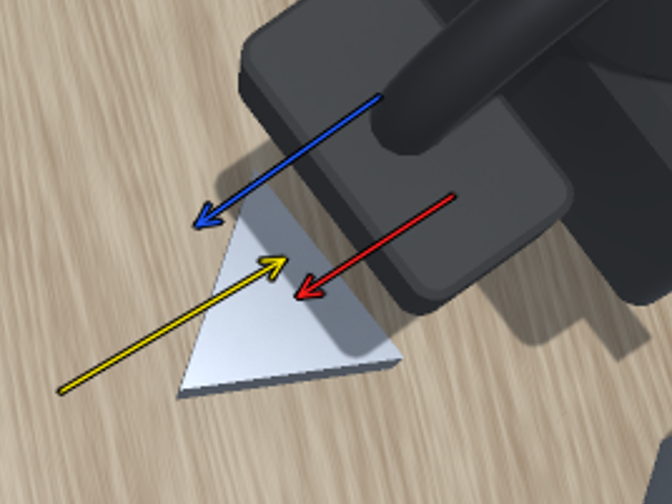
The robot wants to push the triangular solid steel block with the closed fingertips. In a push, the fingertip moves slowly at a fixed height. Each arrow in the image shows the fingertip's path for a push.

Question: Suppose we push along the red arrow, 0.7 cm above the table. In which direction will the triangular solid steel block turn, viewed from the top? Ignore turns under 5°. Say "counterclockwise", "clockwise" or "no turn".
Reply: no turn
